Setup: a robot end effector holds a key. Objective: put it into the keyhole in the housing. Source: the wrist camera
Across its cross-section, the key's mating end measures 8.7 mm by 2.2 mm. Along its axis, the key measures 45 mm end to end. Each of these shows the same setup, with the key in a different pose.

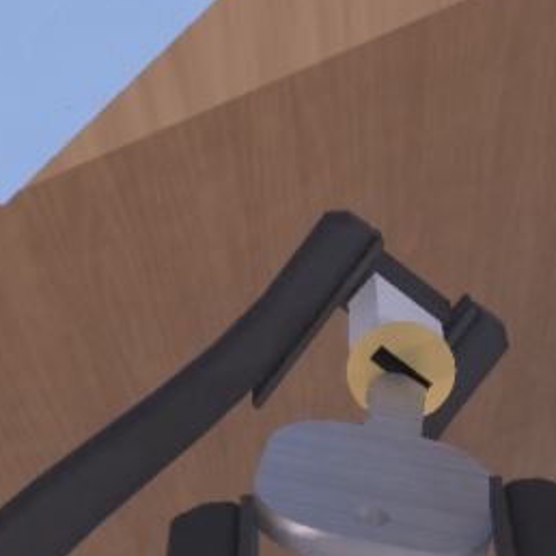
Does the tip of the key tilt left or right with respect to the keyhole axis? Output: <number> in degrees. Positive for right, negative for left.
6
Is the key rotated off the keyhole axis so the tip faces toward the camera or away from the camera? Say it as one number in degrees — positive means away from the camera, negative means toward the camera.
4
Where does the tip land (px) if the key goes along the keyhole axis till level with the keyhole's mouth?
(394, 379)

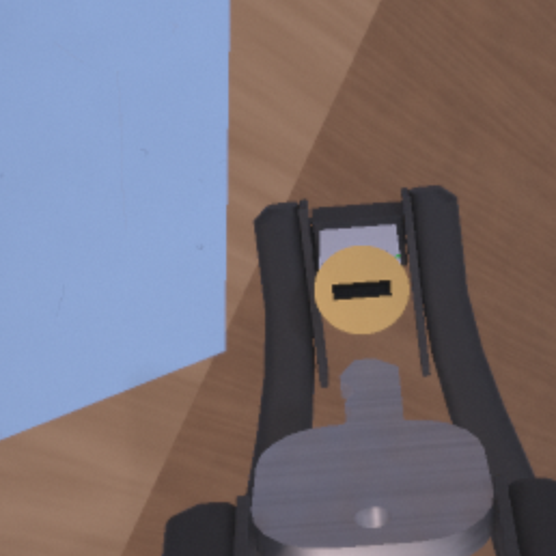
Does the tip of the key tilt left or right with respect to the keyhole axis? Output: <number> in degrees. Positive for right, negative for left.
0
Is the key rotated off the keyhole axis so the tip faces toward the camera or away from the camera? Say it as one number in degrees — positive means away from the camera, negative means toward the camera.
0
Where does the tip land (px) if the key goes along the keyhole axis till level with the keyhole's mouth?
(361, 290)

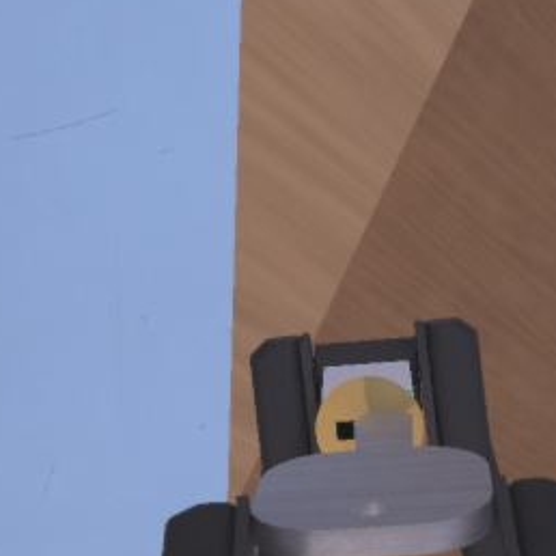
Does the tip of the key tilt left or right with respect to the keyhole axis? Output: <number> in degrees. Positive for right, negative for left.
3
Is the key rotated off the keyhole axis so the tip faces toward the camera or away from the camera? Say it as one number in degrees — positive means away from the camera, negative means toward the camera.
3
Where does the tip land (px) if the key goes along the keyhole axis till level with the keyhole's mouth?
(381, 417)

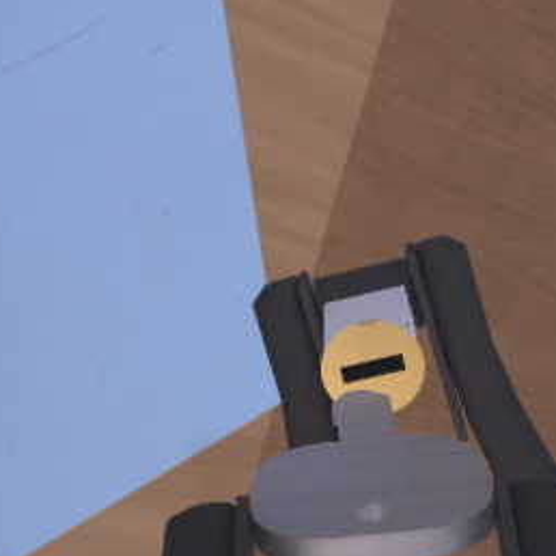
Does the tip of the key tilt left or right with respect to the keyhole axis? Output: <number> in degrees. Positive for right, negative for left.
-2
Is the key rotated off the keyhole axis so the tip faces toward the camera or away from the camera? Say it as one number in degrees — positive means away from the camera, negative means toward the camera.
7
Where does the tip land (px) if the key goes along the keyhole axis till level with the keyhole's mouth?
(355, 370)

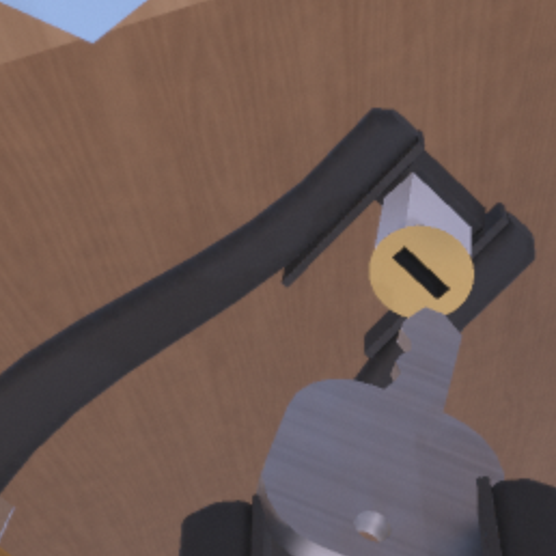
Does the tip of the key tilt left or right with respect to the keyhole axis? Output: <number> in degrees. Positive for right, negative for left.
7
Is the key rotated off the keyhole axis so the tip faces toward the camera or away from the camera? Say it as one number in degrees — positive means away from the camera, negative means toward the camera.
-7
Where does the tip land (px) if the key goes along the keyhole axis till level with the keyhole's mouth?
(435, 277)

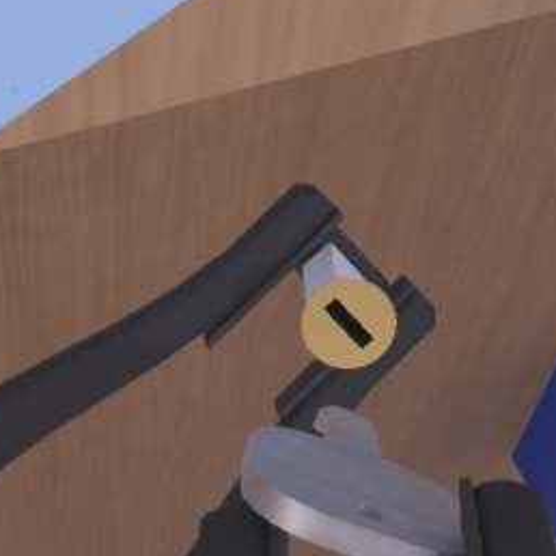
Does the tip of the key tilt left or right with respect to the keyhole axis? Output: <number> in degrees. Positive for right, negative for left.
-2
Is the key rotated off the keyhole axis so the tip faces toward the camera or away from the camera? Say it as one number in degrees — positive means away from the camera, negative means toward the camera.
8
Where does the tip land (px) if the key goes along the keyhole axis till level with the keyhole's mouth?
(329, 341)

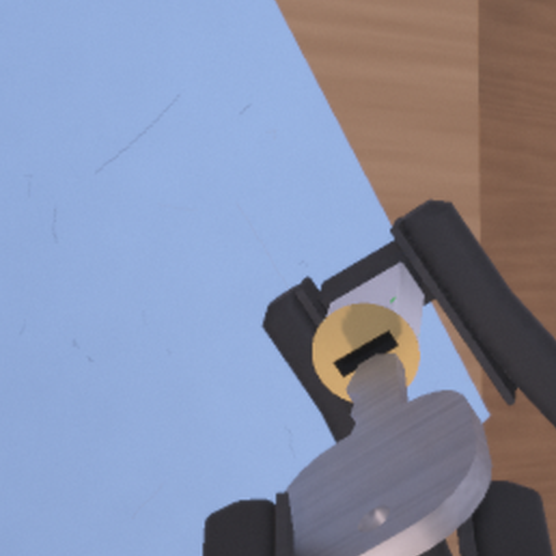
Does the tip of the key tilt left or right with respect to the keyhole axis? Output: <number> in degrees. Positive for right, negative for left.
-6
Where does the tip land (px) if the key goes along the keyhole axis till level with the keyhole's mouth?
(372, 363)

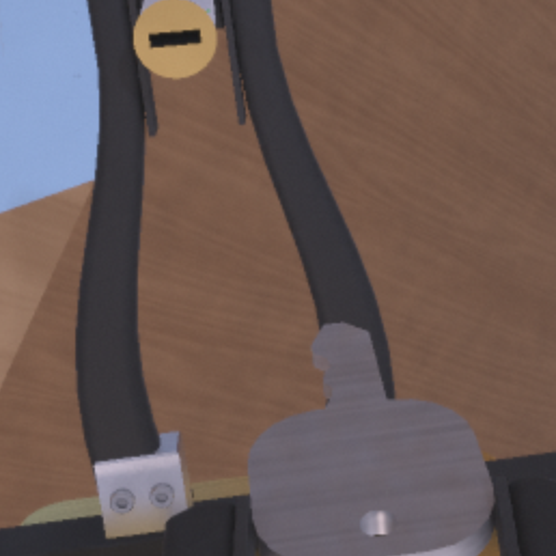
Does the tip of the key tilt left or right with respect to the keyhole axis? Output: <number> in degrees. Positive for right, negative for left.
-4
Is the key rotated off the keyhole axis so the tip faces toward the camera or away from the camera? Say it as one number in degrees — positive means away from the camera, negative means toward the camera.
-4
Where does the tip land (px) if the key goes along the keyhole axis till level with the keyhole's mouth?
(311, 148)
